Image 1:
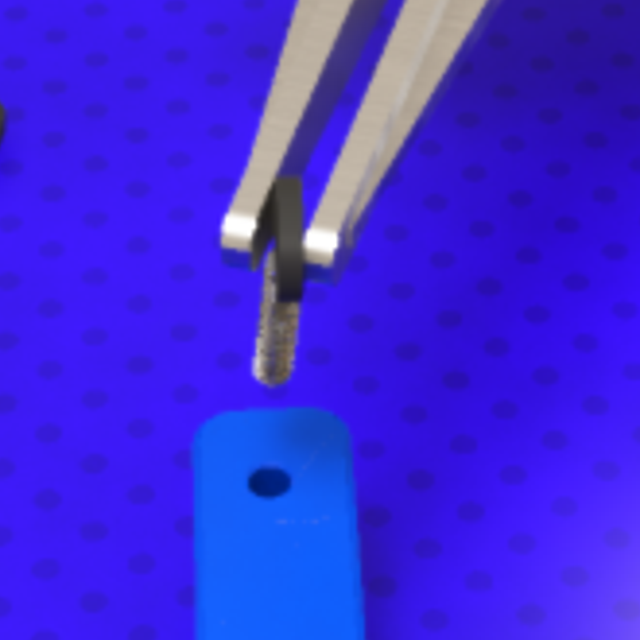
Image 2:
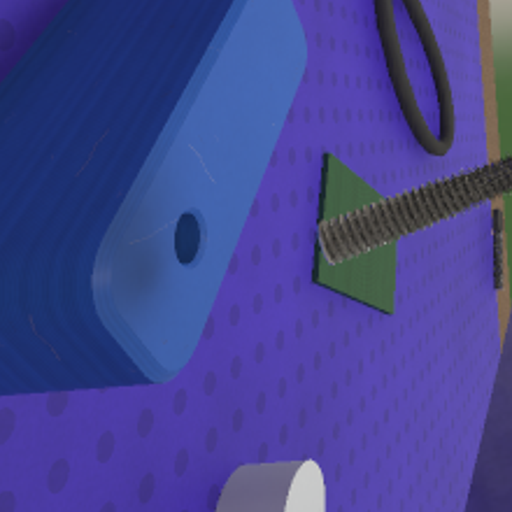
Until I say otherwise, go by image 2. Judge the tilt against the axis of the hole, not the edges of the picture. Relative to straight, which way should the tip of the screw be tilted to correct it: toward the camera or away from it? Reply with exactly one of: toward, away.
away
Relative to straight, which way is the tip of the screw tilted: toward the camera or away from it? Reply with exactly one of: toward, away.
toward
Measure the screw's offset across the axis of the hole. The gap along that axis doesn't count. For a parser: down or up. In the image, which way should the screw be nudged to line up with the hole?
up
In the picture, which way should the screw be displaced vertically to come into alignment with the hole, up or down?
Up
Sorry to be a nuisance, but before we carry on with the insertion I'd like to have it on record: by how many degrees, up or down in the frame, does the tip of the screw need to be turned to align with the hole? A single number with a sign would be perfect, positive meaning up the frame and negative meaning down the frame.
+16°
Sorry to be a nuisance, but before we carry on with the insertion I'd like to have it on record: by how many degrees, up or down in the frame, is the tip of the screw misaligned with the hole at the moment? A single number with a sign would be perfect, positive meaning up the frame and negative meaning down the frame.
-16°
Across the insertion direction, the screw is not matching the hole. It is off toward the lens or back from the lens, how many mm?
Toward the lens, 3.4 mm.
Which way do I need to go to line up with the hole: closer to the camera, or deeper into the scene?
Deeper into the scene.
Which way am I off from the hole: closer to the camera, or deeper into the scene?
Closer to the camera.
